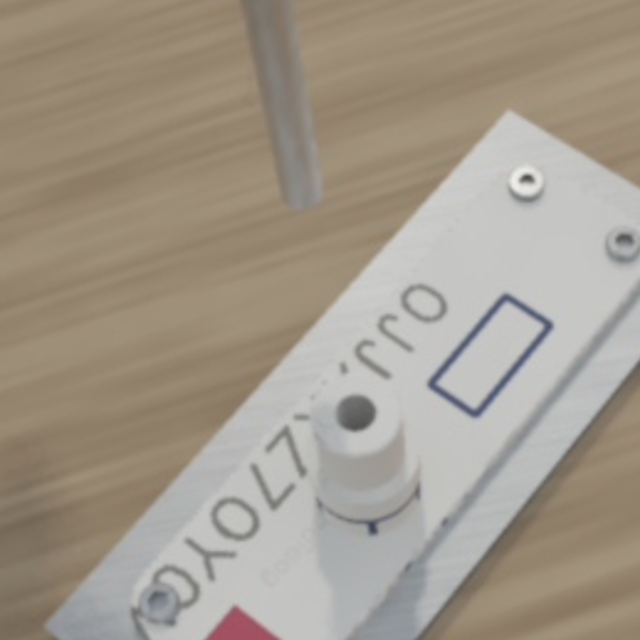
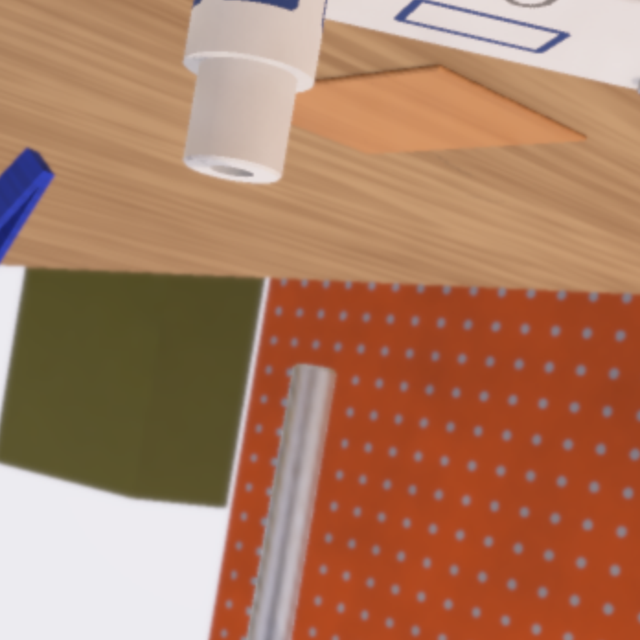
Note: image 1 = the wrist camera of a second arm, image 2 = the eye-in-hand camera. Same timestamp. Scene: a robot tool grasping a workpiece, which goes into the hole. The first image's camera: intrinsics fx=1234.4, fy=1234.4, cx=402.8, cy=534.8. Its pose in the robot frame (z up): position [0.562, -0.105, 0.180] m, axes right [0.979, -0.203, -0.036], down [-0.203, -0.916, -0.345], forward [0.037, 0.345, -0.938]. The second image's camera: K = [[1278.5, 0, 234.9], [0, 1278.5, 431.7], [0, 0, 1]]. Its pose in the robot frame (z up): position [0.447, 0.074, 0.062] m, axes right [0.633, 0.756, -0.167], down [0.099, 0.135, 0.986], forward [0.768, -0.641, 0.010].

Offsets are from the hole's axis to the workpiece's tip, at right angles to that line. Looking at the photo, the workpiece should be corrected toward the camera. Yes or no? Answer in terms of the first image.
Yes
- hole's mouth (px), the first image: (355, 412)
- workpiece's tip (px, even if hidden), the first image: (302, 193)
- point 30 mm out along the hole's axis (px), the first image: (336, 293)
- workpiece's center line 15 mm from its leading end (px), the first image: (286, 110)
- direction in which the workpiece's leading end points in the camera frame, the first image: [0.04, 0.35, 0.94]
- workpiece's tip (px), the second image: (315, 366)
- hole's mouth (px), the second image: (231, 171)
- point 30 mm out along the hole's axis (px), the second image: (191, 409)
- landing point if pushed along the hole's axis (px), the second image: (348, 169)
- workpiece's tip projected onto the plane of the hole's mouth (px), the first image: (320, 294)
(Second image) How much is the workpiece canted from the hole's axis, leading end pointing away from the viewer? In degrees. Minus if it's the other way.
0
